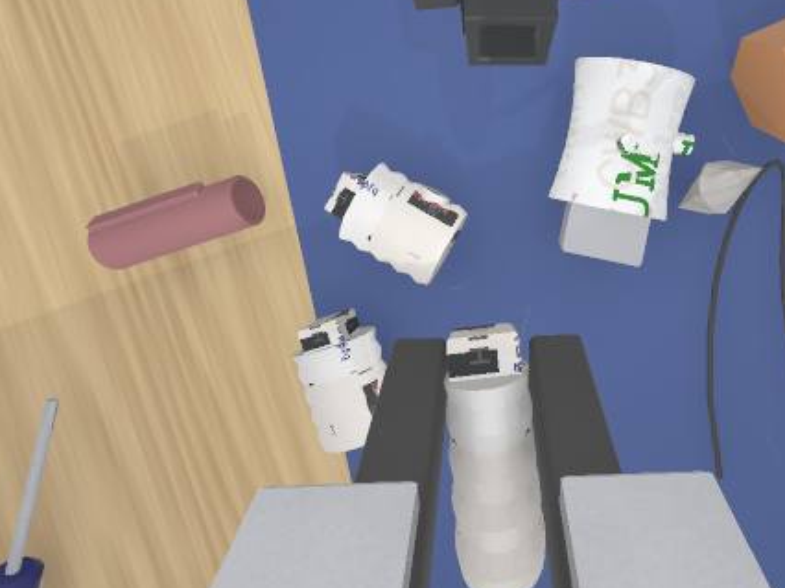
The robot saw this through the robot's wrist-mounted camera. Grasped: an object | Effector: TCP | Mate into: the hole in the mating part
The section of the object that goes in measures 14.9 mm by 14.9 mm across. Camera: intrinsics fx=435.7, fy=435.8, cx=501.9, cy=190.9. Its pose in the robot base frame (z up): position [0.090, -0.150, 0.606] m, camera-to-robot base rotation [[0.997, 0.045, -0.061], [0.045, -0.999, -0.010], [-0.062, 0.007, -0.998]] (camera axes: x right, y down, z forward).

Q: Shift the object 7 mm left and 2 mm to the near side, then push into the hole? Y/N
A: No. That move goes the wrong way. Swing the object's tail end 5 degrees left and 3 degrees to the near side, pivoting on its tip. Shift the object 7 mm right and 2 mm to the near side. Then push it straight in.

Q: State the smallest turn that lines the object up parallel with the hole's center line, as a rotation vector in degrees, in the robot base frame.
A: [-4, -1, -5]

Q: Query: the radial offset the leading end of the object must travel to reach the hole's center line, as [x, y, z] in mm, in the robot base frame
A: [7.2, 0.8, 1.0]

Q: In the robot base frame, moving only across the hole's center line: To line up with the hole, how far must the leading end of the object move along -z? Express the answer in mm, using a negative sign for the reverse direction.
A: -1

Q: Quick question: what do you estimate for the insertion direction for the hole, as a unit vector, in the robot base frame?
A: [-0.07, 0.97, -0.22]

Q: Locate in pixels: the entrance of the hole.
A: x=509, y=44

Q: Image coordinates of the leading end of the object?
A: x=482, y=330

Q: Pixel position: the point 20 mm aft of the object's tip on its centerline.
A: x=490, y=425

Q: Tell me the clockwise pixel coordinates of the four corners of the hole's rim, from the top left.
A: x=478, y=26, x=542, y=27, x=535, y=59, x=479, y=59

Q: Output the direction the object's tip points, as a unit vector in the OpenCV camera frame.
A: [-0.10, -0.98, 0.16]

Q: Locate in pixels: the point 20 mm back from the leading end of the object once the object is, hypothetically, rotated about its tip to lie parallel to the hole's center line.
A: x=482, y=427

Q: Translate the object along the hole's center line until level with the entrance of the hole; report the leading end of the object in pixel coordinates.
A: x=481, y=48
